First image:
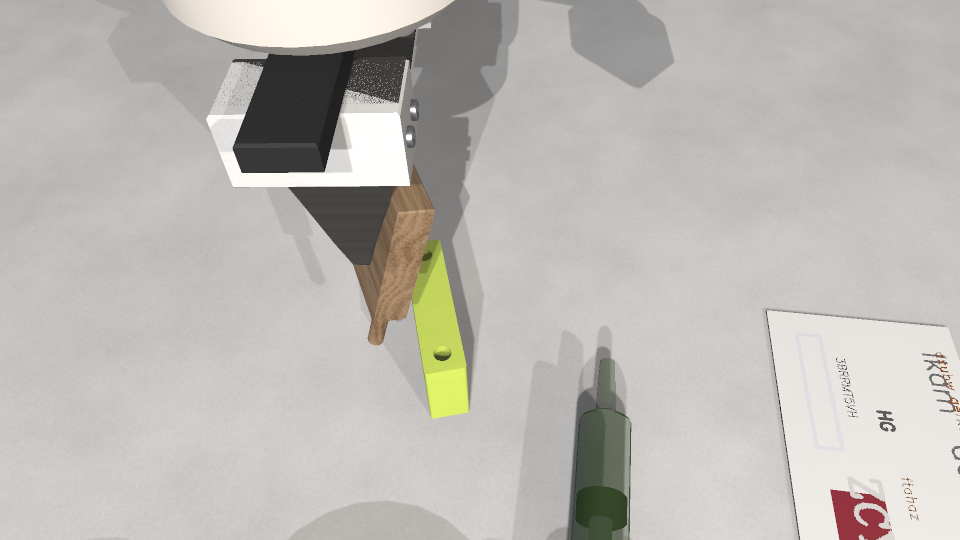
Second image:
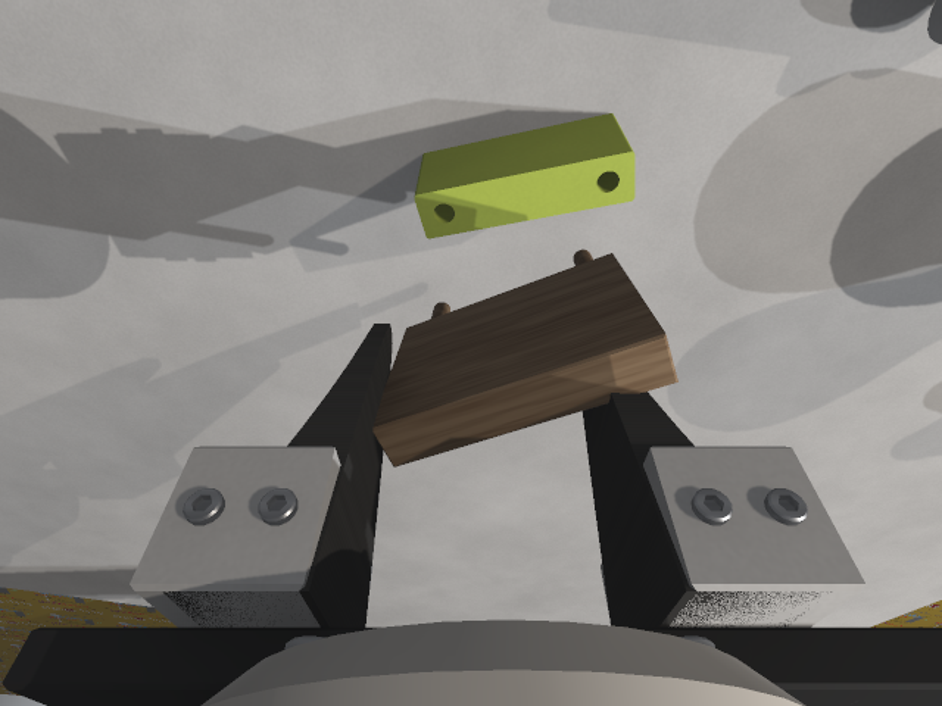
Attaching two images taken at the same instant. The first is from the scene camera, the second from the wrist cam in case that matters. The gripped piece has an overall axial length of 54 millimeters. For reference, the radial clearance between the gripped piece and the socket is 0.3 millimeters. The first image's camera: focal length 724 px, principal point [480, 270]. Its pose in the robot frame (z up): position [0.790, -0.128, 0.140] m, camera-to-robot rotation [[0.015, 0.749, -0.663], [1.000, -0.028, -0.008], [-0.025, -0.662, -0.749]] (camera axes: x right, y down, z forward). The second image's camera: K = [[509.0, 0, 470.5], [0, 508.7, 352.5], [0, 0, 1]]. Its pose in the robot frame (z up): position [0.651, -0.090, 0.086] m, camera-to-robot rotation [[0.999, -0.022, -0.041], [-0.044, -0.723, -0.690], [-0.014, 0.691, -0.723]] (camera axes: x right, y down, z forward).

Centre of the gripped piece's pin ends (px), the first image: [357, 289]
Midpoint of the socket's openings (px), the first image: [432, 301]
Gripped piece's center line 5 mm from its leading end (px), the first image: [359, 277]
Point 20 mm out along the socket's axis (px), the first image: [427, 253]
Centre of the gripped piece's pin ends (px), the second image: [509, 283]
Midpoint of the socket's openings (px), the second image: [524, 198]
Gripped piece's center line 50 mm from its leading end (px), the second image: [517, 394]
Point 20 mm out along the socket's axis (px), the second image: [530, 246]
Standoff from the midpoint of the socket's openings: 2.8 mm
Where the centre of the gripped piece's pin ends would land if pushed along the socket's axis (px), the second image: [509, 277]
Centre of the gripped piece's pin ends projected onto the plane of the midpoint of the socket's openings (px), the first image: [359, 295]
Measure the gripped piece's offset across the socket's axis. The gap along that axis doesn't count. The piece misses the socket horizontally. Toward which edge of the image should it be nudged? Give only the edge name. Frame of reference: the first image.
right
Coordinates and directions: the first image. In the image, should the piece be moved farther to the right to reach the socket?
Yes
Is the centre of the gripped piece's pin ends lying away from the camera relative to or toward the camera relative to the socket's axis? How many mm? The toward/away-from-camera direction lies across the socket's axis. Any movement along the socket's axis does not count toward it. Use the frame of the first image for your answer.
Away, 7.1 mm
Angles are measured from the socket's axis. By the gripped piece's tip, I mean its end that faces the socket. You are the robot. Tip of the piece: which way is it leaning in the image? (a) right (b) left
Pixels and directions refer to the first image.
b
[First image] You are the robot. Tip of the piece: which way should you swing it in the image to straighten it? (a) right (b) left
a
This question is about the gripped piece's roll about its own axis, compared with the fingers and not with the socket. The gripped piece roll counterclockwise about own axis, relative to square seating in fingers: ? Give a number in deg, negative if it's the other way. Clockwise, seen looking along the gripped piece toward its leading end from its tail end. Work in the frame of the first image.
22
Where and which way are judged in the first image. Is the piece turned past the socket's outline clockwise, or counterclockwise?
counterclockwise
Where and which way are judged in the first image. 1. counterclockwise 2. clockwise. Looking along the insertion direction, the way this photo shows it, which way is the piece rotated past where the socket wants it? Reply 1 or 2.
1
